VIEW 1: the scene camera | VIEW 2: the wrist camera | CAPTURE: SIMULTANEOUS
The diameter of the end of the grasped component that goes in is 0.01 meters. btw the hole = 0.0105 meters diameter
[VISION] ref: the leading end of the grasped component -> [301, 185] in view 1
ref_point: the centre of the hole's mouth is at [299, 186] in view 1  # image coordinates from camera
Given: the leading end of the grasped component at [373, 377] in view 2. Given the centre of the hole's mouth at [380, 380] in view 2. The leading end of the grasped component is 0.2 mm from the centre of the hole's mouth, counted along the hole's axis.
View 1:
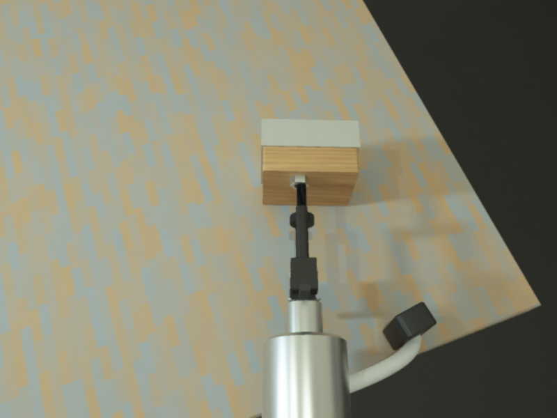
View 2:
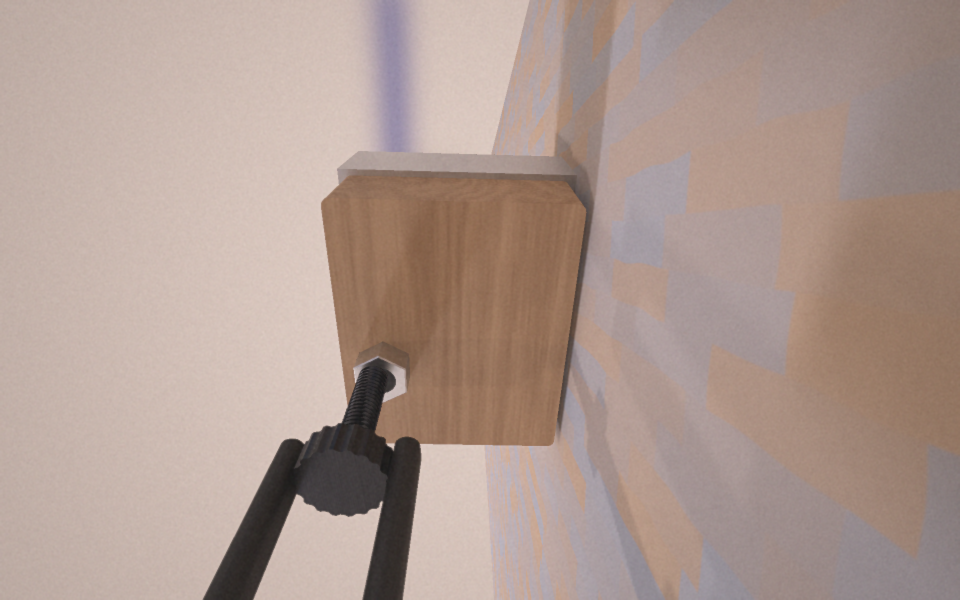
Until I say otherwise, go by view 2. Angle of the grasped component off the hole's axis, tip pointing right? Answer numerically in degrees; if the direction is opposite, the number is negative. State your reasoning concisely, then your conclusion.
Tip at [373, 377]
30 mm back along its center line: [352, 445]
If it were straight, that would be at [352, 445]
The difference has a component of 0.7 px right
At about 3.73 px/mm, that's 0.7 / 3.73 = 0.2 mm
Its rear end leans asin(0.2 / 30) = 0° that way
Final answer: 0
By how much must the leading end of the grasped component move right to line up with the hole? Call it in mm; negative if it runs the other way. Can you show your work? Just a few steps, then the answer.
Tip at [373, 377], hole at [380, 380]
Gap along the axis ≈ 0.2 mm
Pushed straight in, it lands at [373, 376]
Its miss has a component of 7.5 px left
Scale that way ≈ 3.06 px/mm
Offset = 7.5 / 3.06 = 2.5 mm
Final answer: 2.5
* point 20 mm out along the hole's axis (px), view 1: [299, 203]
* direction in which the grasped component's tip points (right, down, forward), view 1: [0.00, -0.91, 0.42]
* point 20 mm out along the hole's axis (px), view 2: [367, 423]
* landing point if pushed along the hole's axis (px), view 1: [301, 185]
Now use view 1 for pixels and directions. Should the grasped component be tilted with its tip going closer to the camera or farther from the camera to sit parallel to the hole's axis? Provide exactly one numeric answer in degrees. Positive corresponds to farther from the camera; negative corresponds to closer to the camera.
0
